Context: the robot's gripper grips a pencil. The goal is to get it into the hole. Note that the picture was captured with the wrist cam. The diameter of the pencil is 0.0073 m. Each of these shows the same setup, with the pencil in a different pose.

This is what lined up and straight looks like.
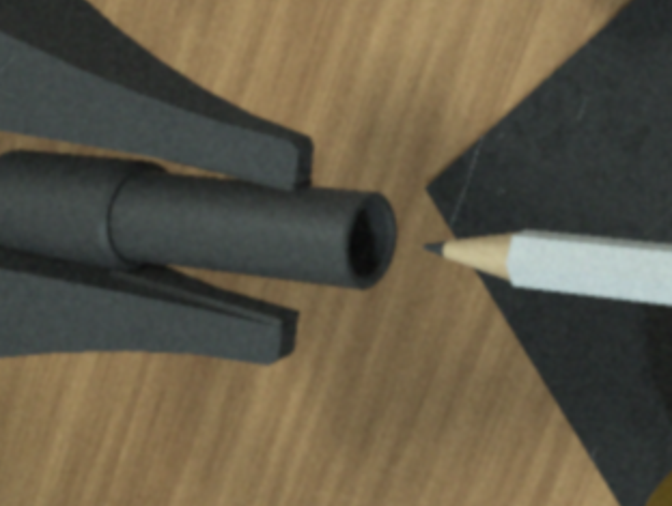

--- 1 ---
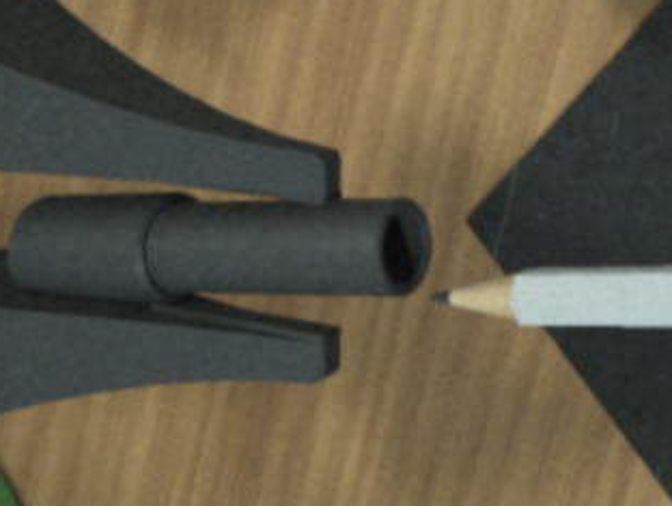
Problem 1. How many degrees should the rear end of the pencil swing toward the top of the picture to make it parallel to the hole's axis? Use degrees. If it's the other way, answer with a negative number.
-1
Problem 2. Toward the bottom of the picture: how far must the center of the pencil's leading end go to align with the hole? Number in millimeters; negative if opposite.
-7
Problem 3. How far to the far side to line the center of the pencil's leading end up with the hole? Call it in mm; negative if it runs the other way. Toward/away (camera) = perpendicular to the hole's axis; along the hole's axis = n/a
-2

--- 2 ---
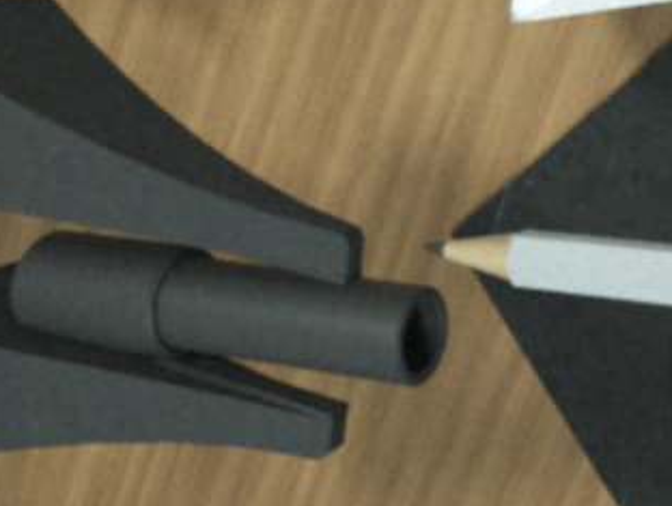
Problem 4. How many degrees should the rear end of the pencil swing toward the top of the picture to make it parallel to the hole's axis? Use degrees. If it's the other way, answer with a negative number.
0
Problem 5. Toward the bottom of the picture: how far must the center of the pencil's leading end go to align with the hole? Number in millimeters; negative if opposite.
+11
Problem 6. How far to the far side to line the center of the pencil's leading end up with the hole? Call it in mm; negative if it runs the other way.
+4

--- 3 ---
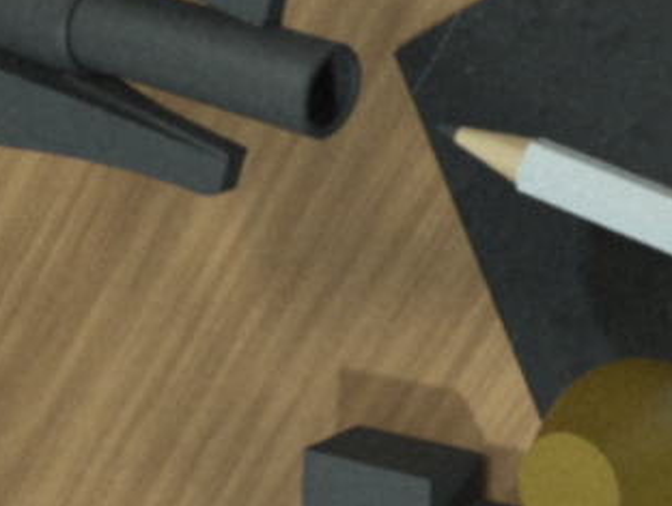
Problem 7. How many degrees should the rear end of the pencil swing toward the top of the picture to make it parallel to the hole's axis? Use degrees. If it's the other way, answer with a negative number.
+5
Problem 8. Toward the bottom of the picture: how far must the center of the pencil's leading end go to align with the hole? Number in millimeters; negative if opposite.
0
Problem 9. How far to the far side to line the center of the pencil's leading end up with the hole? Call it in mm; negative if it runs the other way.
-5

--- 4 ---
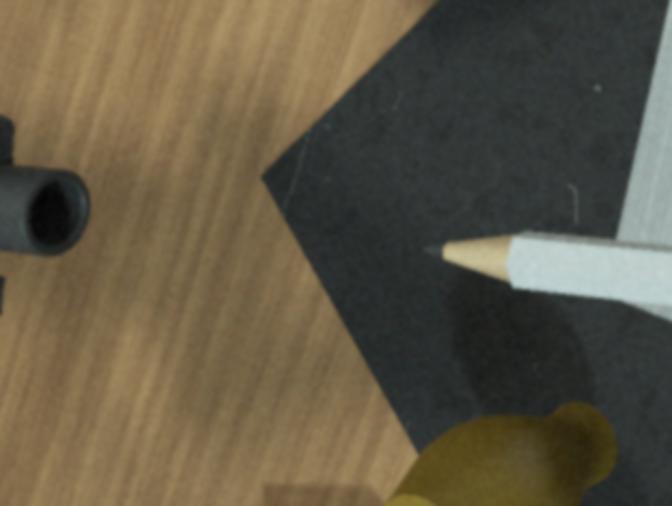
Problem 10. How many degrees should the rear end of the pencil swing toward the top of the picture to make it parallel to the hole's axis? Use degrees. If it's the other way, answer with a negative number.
0
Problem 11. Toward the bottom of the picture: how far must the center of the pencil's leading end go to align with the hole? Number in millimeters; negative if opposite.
+1
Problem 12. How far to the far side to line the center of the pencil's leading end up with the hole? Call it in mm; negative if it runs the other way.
-2

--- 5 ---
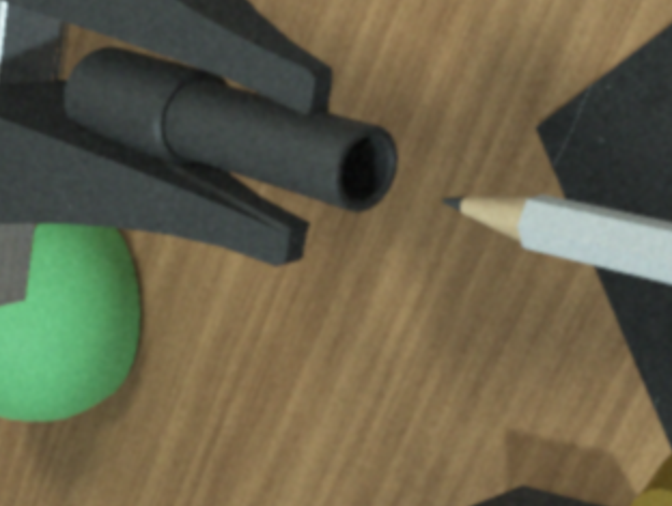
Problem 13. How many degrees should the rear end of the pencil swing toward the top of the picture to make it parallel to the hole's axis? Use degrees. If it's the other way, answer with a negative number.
-3
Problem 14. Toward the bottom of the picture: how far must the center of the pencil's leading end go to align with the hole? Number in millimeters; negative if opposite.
-1
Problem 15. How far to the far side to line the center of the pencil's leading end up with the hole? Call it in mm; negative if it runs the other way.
+5

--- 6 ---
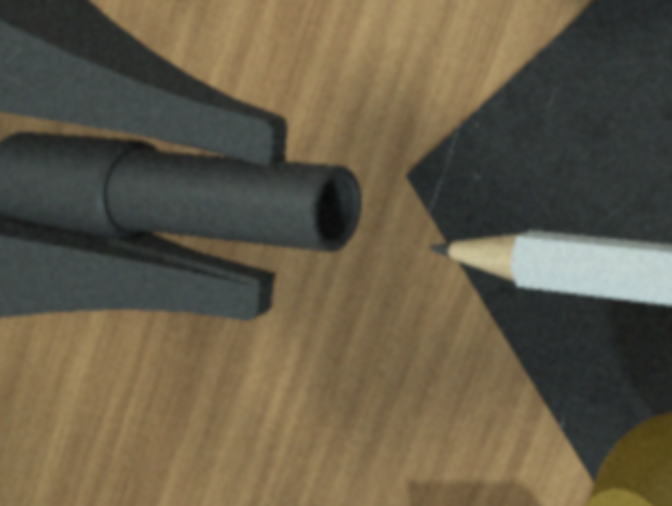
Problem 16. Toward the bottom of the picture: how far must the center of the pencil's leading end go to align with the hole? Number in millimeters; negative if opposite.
-4
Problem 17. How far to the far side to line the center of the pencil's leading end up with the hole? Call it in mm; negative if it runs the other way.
+13

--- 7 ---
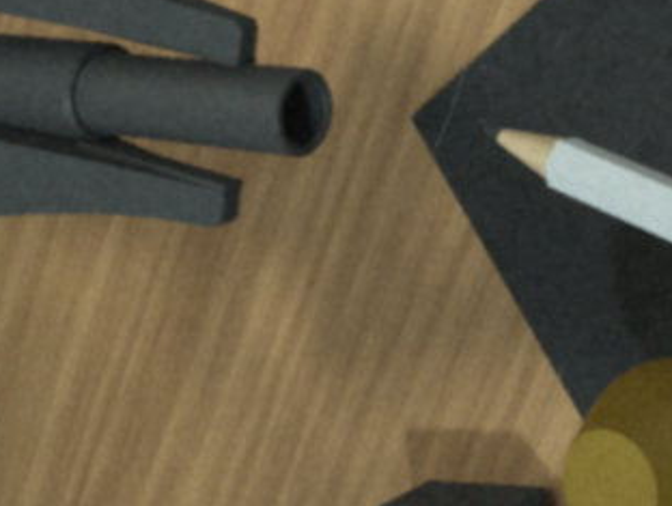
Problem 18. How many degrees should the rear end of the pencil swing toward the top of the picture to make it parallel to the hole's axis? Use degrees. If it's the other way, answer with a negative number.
+14
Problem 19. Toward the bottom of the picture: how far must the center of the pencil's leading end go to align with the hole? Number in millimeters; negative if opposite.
0
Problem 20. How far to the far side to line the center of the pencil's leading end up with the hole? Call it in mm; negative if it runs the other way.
-4
